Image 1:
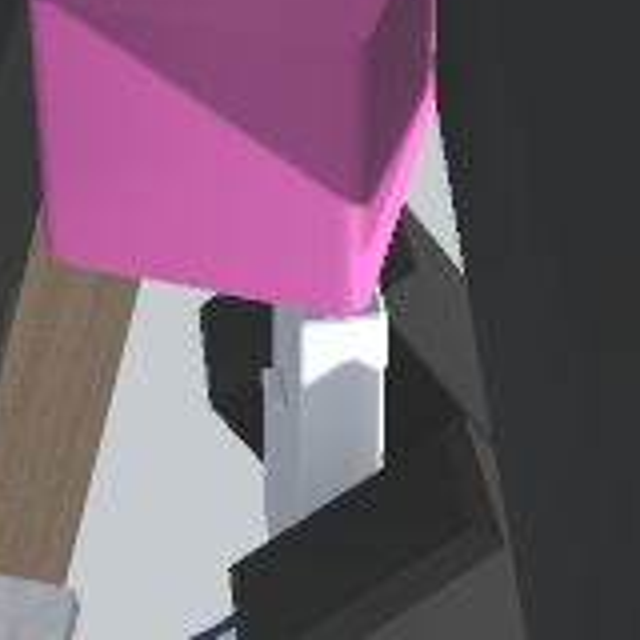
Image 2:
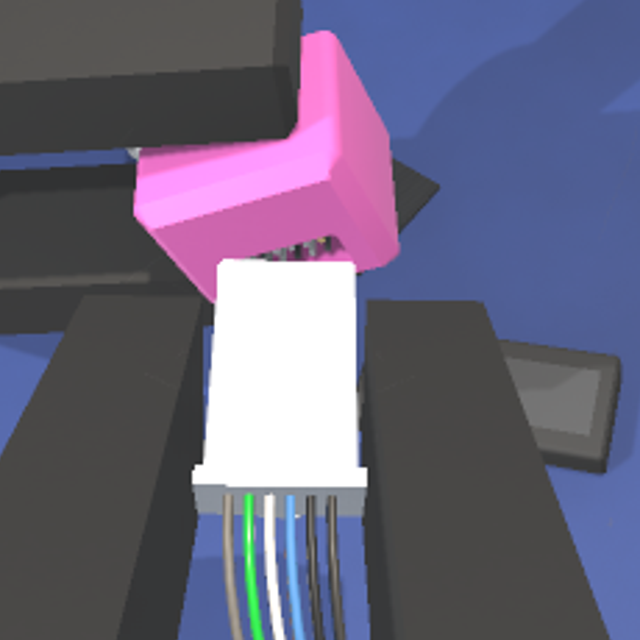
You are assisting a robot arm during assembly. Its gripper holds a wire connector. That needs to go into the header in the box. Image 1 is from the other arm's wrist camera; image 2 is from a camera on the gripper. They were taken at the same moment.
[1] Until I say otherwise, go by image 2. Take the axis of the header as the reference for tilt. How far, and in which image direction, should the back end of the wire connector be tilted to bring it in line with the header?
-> 2° to the right
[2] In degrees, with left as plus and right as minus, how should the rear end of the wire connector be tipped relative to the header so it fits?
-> -2°
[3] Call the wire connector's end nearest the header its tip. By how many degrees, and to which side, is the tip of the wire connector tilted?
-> 2° to the right
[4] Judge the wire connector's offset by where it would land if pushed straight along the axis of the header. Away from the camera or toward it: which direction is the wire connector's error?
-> Toward the camera.
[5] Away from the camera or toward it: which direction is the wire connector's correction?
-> Away from the camera.
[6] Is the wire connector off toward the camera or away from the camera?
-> toward the camera
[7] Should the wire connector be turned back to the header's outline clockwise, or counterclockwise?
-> counterclockwise
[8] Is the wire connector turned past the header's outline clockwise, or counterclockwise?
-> clockwise
